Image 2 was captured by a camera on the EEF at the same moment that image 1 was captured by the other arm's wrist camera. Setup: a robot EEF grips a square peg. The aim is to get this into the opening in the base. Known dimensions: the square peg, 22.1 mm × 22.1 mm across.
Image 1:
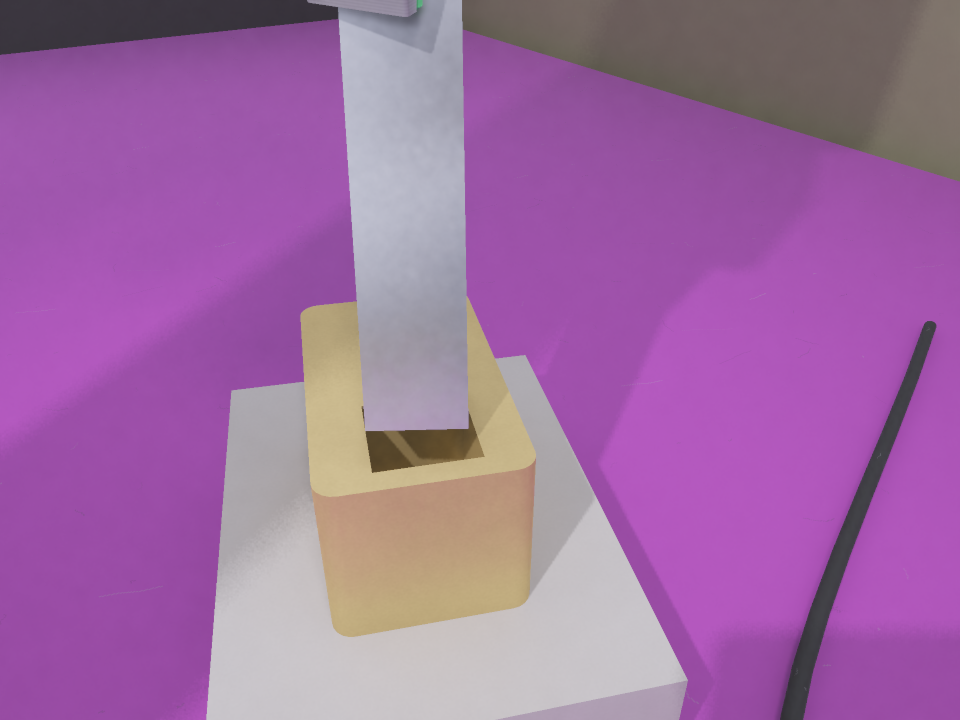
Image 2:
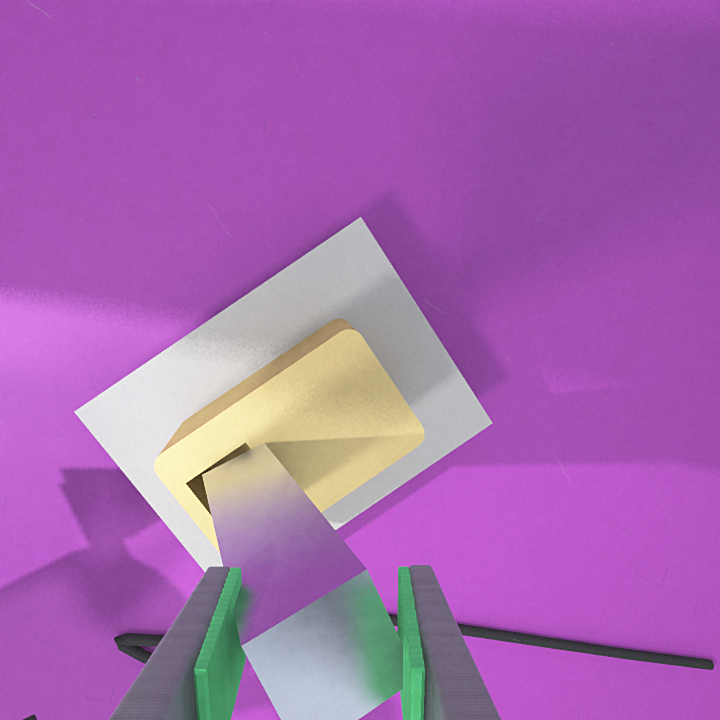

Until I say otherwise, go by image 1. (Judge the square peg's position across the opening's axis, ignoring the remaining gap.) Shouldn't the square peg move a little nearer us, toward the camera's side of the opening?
Yes
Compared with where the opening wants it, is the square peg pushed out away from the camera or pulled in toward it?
Pushed out
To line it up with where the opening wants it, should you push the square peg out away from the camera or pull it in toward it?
Pull in
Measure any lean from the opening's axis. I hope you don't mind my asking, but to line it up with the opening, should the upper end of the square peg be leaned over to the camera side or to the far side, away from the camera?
Camera side
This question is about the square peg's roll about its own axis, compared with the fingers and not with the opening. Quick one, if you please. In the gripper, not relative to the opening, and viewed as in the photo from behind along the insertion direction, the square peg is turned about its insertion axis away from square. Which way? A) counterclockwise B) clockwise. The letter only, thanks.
A
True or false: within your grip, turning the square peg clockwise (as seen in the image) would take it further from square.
False
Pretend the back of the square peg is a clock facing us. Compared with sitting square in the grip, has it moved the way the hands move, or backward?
It has moved backward, 24°.
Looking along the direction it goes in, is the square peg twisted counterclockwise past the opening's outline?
No.
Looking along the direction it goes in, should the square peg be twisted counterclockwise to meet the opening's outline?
Yes.
